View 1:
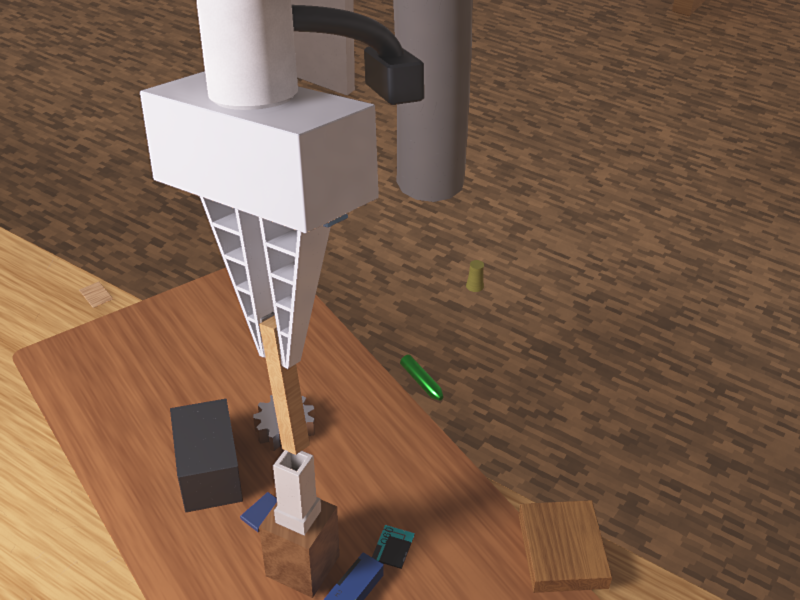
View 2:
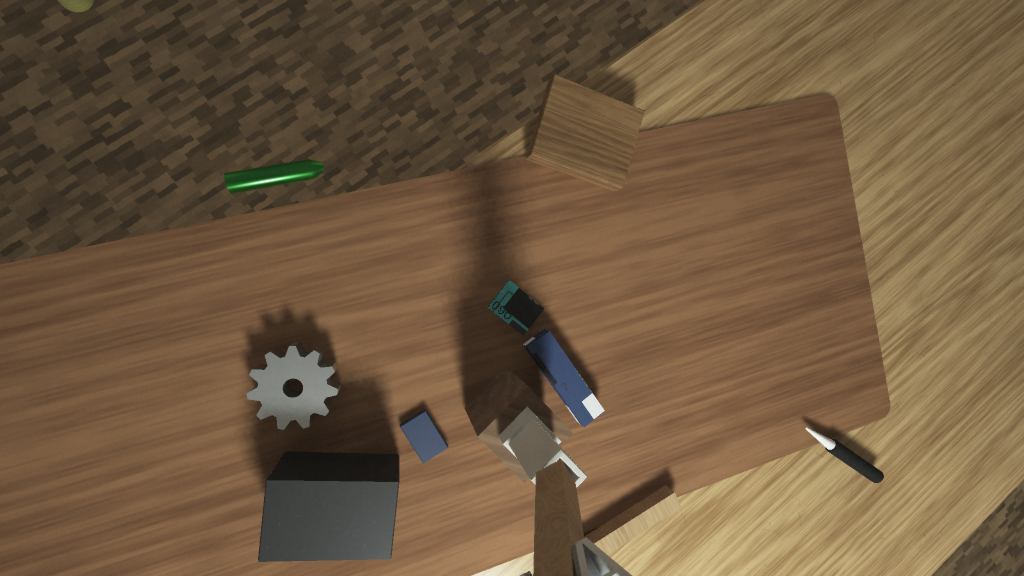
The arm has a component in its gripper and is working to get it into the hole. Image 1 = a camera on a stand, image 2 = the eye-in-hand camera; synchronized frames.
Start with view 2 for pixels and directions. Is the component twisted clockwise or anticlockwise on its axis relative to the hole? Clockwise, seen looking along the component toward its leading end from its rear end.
clockwise

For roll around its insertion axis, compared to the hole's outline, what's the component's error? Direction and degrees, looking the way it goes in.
Clockwise 13.1°

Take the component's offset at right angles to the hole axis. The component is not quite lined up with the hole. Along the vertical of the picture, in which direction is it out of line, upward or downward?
Upward

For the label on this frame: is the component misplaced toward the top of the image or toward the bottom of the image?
Top

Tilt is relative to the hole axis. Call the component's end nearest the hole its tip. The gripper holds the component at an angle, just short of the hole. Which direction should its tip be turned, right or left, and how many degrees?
Left, 15.8 degrees

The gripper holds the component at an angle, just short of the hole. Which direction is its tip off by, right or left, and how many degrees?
Right, 15.8 degrees

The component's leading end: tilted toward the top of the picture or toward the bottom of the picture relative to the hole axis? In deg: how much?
0.9° up

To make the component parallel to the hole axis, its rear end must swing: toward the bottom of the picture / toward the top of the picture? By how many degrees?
0.9° up

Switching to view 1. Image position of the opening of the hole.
(293, 460)

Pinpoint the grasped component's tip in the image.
(296, 446)

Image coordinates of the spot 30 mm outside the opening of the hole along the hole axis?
(290, 430)

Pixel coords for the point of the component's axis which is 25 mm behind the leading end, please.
(290, 415)

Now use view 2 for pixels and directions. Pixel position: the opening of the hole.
(559, 478)

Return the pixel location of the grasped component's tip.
(555, 478)

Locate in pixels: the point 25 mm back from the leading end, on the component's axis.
(557, 505)

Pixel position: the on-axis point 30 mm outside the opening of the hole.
(582, 508)

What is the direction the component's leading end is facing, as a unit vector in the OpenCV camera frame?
[0.05, -0.06, 1.00]

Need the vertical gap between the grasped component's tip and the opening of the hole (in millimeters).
7

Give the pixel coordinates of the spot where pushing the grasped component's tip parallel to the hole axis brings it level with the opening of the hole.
(550, 471)

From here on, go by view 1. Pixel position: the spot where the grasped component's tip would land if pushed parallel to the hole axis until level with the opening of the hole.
(296, 454)

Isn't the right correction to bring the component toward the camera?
Yes

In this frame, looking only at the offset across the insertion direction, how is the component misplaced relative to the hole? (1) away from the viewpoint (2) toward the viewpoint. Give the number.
1
